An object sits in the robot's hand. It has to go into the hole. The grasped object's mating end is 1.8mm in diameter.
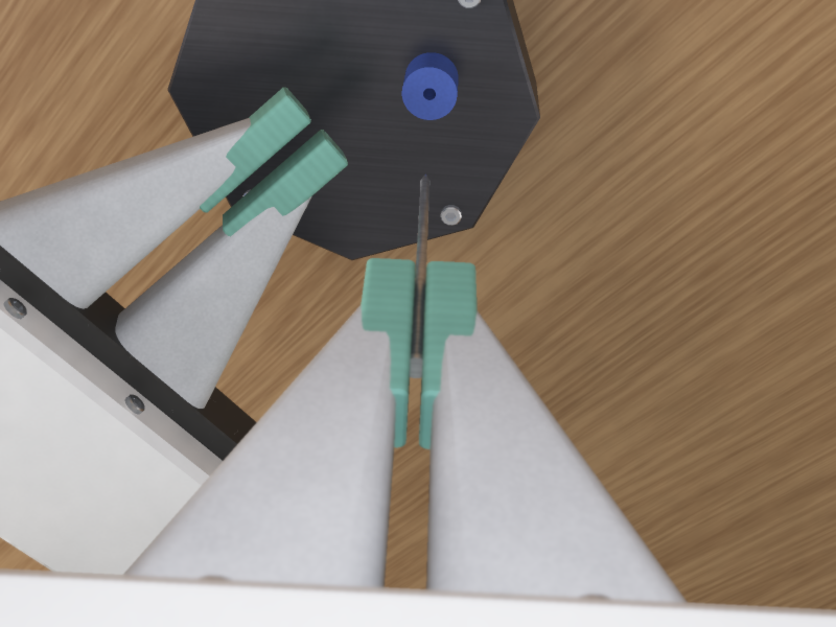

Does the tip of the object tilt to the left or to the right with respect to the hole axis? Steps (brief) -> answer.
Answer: Tip at [425, 174]
50 mm back along its center line: [418, 328]
If it were straight, that would be at [407, 323]
The difference has a component of 11.6 px to the right
At about 6.37 px/mm, that's 11.6 / 6.37 = 1.8 mm
Its back end leans asin(1.8 / 50) = 2° that way, so its tip points to the left
Answer: Left

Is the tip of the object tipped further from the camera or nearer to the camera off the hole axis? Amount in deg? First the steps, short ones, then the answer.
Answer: If it were straight, the object would be seen about 28° from end-on
It's seen about 29° from end-on
Its back end leans 29 - 28 = 1° further from the camera, so its tip points nearer to the camera
Answer: Nearer, 1°
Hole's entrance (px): [429, 94]
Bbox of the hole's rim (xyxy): [423, 88, 435, 100]
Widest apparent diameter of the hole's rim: 13 px
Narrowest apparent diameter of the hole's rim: 12 px
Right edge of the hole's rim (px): [435, 95]
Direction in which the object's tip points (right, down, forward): [0.03, -0.61, 0.79]
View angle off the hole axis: 22°
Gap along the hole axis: 41.8 mm
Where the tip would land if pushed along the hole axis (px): [435, 94]
